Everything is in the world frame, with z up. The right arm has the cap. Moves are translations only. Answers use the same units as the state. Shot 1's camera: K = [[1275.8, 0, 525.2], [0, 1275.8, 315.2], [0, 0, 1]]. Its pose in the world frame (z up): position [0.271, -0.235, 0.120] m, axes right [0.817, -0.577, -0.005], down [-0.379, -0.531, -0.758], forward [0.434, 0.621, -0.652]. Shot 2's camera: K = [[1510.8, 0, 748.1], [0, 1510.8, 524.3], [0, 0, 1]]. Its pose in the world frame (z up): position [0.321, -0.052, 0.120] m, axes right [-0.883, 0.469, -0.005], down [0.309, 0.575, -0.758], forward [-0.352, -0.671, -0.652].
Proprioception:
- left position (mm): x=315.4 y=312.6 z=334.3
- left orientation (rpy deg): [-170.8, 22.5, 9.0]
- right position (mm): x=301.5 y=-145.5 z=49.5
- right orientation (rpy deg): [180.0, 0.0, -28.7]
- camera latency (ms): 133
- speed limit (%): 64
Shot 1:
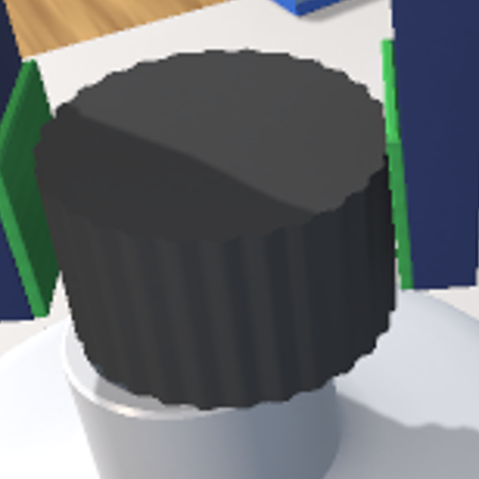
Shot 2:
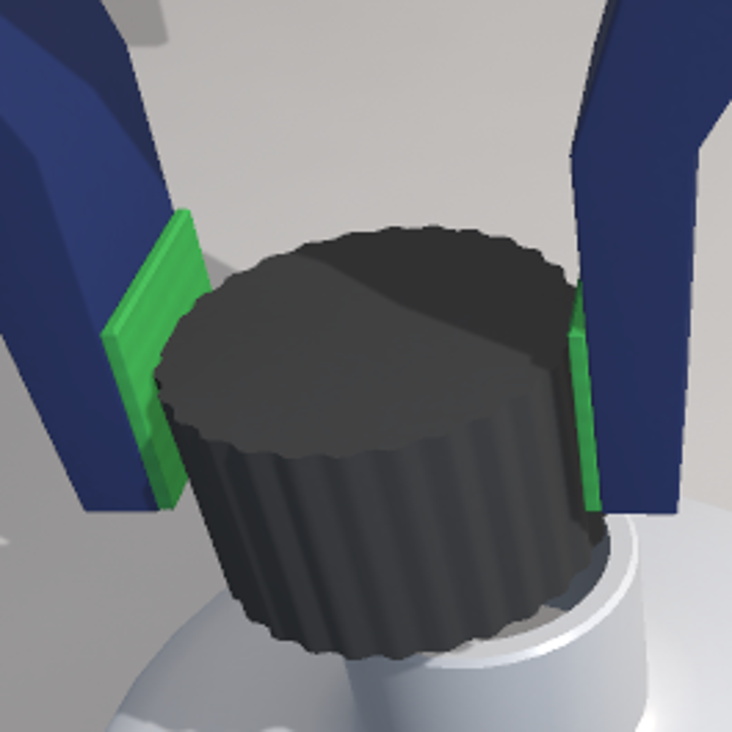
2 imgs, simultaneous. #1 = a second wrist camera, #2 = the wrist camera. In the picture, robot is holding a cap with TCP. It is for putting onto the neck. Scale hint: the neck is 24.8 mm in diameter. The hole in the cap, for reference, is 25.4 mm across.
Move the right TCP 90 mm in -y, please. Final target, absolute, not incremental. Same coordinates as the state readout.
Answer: x=301.5 y=-235.5 z=49.5
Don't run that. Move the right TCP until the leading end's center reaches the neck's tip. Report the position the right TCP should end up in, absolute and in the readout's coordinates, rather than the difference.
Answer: x=297.4 y=-143.2 z=46.8
